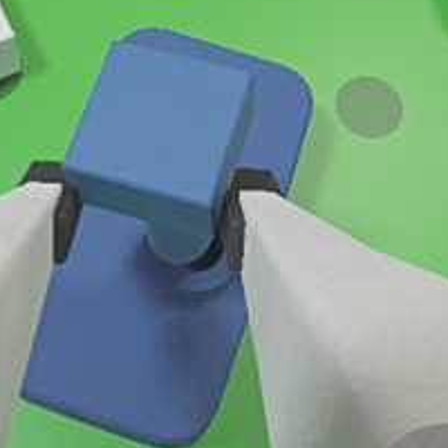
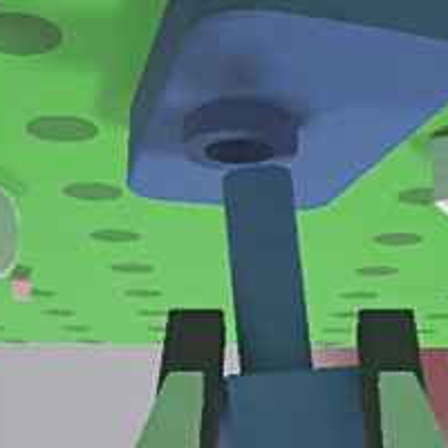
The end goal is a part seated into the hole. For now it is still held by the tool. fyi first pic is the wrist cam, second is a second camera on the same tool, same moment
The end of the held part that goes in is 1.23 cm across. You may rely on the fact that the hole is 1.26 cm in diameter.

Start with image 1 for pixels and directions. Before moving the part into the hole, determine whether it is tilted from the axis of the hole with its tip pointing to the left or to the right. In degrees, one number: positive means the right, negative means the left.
6
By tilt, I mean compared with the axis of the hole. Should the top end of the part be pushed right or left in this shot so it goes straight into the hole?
Right.
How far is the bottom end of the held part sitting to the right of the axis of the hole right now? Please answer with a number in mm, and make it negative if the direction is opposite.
-3.0
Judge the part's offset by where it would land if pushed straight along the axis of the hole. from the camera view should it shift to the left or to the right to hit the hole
to the right
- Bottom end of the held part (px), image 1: (179, 234)
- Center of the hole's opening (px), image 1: (193, 242)
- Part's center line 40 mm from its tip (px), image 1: (163, 145)
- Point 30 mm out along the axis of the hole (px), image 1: (204, 185)
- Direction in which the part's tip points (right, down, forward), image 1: [0.11, 0.49, 0.87]
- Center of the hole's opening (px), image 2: (239, 152)
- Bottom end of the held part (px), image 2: (256, 176)
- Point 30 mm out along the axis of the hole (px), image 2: (236, 321)
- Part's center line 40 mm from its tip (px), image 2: (280, 406)
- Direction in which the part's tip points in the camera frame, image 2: [-0.11, -0.99, 0.12]
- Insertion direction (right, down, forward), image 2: [0.00, -0.99, 0.13]
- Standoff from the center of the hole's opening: 4.5 mm
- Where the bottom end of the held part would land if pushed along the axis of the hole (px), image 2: (256, 152)
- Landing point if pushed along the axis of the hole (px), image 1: (178, 241)
